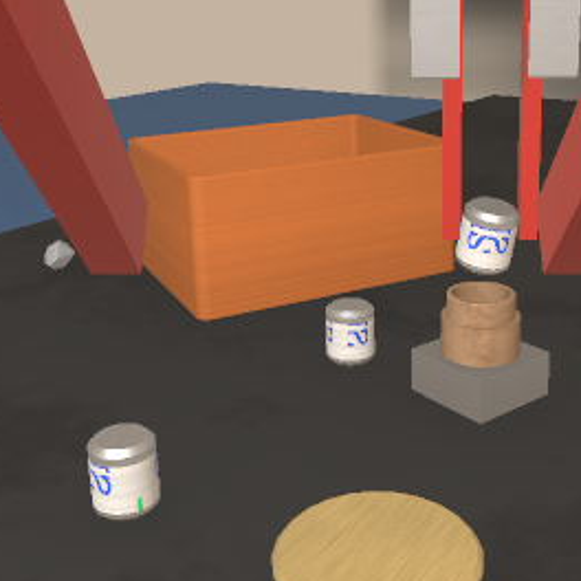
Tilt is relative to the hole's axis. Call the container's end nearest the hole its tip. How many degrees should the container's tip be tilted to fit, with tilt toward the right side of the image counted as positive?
10°

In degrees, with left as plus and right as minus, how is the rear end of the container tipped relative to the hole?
-10°

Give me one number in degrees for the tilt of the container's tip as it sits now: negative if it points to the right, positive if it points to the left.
+10°

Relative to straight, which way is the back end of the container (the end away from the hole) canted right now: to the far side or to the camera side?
Camera side

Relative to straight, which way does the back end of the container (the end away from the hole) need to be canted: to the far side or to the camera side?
Far side
